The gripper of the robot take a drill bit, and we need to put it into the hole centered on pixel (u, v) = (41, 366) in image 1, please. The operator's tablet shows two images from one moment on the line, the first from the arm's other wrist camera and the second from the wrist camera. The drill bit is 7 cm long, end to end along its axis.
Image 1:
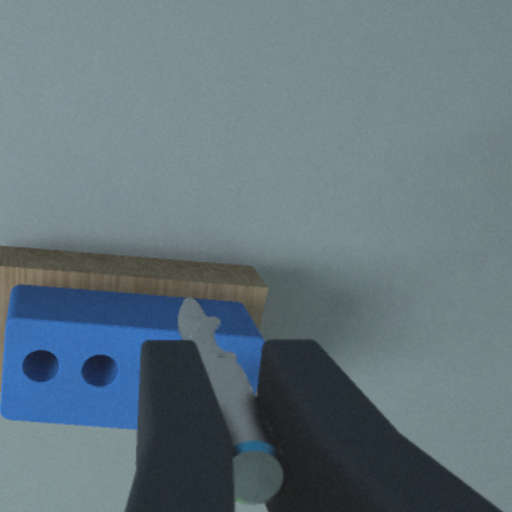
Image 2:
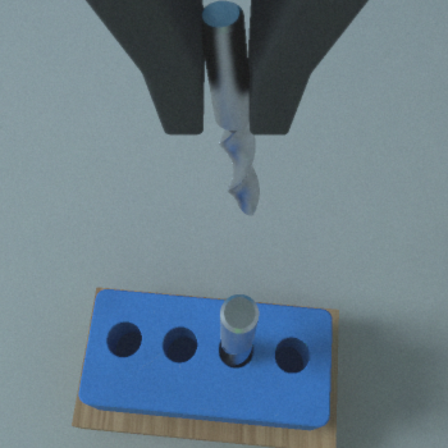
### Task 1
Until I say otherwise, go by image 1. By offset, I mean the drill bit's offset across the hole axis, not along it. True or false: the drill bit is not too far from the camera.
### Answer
True
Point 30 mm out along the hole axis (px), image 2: [108, 319]

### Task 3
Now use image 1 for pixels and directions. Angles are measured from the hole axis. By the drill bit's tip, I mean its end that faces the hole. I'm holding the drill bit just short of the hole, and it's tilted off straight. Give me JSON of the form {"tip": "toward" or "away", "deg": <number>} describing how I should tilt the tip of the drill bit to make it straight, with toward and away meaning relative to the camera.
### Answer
{"tip": "toward", "deg": 10}

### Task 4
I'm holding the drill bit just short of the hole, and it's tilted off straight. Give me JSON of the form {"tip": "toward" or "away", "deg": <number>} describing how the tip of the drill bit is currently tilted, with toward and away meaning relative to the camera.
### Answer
{"tip": "away", "deg": 10}
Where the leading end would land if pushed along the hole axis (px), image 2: [242, 238]
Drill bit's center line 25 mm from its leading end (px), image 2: [238, 151]
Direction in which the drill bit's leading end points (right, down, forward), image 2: [0.07, 0.58, 0.81]
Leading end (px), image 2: [245, 203]
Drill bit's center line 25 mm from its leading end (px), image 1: [209, 353]
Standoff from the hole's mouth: 30.9 mm

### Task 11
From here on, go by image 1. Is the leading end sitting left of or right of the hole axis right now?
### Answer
Right

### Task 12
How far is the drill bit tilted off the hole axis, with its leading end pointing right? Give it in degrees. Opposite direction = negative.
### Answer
4

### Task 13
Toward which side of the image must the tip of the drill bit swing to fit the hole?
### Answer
Left
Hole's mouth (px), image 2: [124, 339]
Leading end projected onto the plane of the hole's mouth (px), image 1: [173, 262]
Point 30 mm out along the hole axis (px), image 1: [38, 430]
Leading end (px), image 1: [195, 314]

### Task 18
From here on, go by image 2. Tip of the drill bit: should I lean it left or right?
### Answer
Left.

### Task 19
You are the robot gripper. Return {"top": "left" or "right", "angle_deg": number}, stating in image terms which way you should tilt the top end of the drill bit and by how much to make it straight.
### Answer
{"top": "right", "angle_deg": 5}
